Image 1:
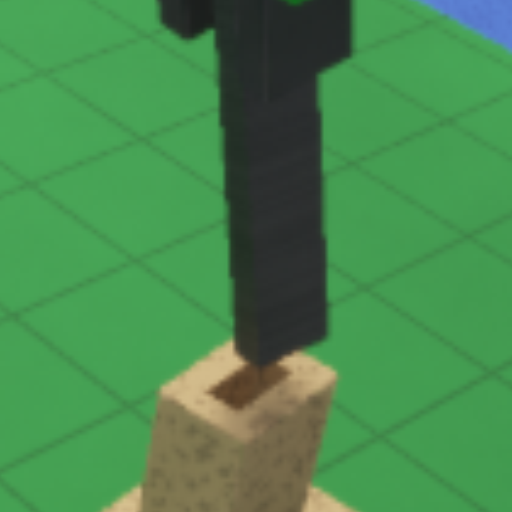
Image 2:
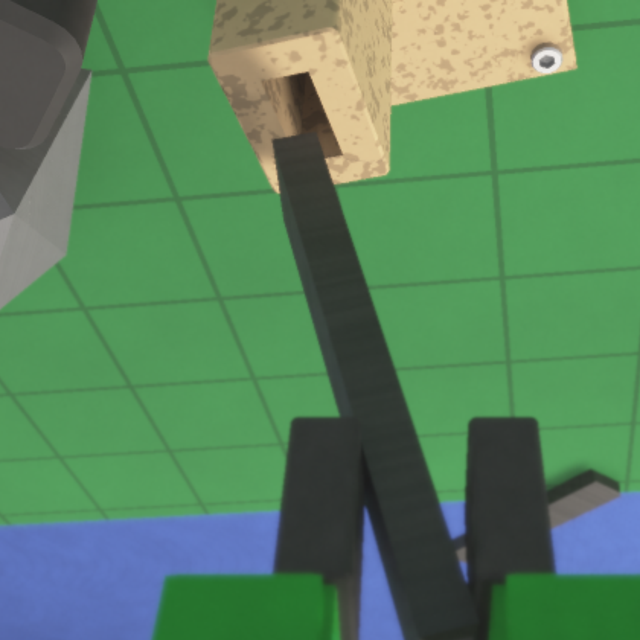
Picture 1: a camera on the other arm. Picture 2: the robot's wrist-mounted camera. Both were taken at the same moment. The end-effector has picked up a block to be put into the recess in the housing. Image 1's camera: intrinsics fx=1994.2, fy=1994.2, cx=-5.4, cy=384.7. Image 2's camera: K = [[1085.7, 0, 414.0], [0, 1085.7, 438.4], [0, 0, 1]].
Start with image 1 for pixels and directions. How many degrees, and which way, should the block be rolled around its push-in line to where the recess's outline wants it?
14.3° counterclockwise.
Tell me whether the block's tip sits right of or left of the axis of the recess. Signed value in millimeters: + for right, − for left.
+4.1
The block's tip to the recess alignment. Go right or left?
Left
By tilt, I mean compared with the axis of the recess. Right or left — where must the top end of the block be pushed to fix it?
It must be pushed to the right.
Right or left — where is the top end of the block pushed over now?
It is pushed over to the left.
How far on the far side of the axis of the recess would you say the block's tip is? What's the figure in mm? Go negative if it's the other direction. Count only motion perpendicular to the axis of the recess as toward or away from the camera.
+3.1
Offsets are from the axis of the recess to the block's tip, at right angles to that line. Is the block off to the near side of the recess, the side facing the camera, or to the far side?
far
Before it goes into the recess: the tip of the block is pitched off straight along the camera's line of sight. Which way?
Toward the lens
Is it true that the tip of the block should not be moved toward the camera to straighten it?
Yes
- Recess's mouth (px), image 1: [249, 381]
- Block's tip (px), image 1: [282, 350]
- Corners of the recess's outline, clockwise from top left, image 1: [204, 392], [260, 352], [293, 371], [238, 412]
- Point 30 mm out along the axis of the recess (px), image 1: [282, 229]
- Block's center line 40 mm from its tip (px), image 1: [270, 117]
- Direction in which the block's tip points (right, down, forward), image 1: [0.11, 0.87, 0.47]
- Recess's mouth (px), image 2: [303, 119]
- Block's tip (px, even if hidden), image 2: [297, 173]
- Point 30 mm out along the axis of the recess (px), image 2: [289, 289]
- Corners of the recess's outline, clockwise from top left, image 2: [260, 81], [308, 71], [343, 155], [298, 163]
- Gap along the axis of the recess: 5.2 mm
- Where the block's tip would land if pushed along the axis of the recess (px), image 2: [300, 146]
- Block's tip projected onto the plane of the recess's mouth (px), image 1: [277, 376]
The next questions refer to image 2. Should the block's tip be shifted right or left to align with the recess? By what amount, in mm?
Right, 0.2 mm
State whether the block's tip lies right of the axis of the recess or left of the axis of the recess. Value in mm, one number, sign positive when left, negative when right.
+0.2
